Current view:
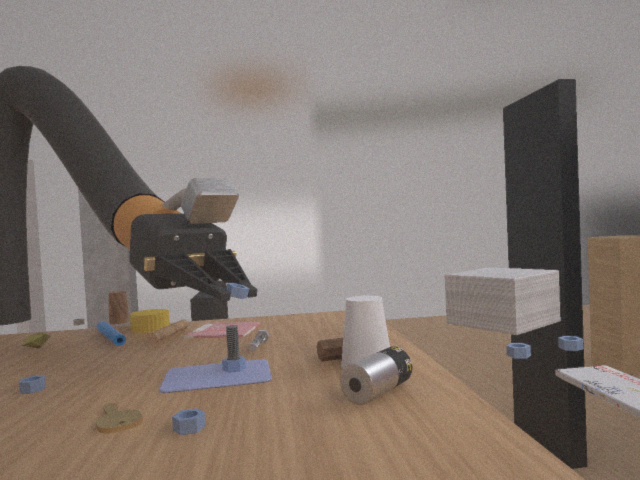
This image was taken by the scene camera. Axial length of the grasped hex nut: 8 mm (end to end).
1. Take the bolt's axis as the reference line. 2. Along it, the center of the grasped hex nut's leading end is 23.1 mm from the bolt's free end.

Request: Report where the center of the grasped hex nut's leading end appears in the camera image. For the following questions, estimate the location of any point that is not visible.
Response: [235, 295]

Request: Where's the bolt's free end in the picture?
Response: [231, 326]

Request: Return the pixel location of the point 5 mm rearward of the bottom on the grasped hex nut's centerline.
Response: [237, 290]

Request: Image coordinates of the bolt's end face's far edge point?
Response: [231, 324]

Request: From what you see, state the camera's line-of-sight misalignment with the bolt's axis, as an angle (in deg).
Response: 79°

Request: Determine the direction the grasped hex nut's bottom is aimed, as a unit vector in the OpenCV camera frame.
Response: [-0.28, 0.96, 0.04]

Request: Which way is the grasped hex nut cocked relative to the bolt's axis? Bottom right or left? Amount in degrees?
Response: Left, 18°

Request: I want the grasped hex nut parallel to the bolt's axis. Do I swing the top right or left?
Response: Left

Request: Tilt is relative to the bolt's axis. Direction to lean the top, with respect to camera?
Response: Away from the camera.

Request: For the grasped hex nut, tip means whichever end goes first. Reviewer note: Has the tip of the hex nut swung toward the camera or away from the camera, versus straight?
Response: The tip has swung 4° away from the camera.

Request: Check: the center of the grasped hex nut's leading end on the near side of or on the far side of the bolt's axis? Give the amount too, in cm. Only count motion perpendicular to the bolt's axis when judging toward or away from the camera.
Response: Can't tell exactly from this view: probably between 0.3 cm to the near side and 1.4 cm to the far side. I'd look again from closer, or from another side.
